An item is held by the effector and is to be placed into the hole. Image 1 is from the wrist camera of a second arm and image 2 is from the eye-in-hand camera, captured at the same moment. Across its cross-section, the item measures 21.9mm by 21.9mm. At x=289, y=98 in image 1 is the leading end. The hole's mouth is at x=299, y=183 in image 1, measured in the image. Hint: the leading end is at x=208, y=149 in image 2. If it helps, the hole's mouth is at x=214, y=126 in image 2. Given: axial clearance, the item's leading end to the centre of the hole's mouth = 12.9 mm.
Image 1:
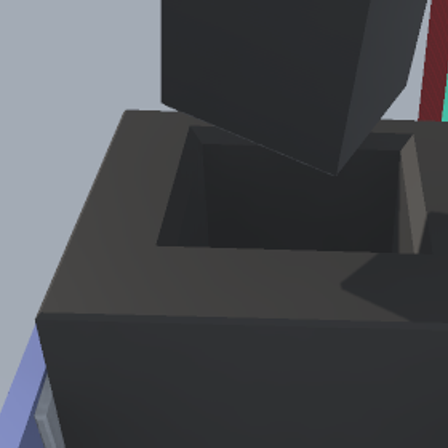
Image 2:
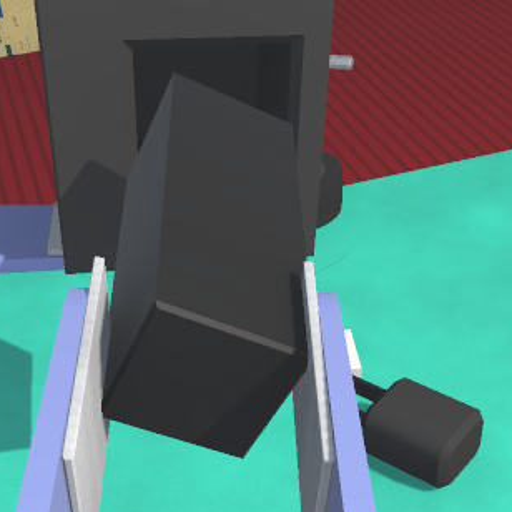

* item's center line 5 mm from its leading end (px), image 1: x=294, y=60
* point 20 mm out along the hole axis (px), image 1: x=300, y=29
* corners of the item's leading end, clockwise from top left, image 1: x=168, y=106, x=252, y=32, x=398, y=90, x=332, y=175
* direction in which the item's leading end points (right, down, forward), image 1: [-0.18, 0.62, 0.76]
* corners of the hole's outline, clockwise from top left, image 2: x=133, y=50, x=293, y=45, x=285, y=193, x=141, y=202
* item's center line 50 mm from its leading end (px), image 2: x=204, y=340
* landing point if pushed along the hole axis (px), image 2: x=197, y=121
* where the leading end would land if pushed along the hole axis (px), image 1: x=289, y=195
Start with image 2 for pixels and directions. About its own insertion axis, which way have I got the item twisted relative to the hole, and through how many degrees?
Clockwise, through 23 degrees.
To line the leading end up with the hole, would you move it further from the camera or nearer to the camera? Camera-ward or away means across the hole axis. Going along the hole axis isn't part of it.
further
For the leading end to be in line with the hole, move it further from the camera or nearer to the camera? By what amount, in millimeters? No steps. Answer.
further, 2.3 mm
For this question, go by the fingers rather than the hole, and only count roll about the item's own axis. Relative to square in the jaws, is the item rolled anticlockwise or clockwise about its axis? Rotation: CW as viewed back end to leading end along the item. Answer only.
clockwise
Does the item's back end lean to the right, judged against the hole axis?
no
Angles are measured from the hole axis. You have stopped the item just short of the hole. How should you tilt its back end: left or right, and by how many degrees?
Right, 12°
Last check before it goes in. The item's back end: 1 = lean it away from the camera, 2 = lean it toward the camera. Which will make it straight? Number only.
2
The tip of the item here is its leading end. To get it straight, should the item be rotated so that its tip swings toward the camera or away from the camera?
Away from the camera
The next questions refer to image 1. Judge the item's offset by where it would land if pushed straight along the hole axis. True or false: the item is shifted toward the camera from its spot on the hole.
True
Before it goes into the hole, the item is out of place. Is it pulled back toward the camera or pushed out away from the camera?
Pulled back
